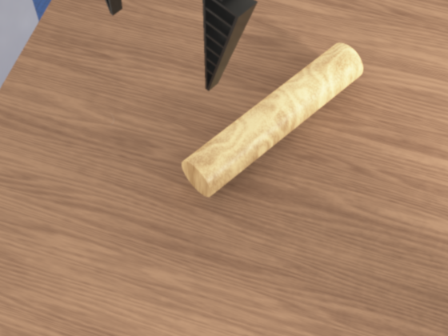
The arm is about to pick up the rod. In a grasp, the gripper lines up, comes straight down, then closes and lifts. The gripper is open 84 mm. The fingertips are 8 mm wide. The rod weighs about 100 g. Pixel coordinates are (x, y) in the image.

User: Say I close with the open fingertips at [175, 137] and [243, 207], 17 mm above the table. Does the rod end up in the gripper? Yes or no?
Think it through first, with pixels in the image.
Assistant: Way in: clear.
The fingers overlap it by 18 mm from their tips.
Width at the pads: 35 mm
Once gripped, the pads press on it head-on.
Weight: about 100 g
Center of mass: [275, 116], 77 mm horizontally from the middle of where it's gripped
The pads can hold that.
Answer: Yes
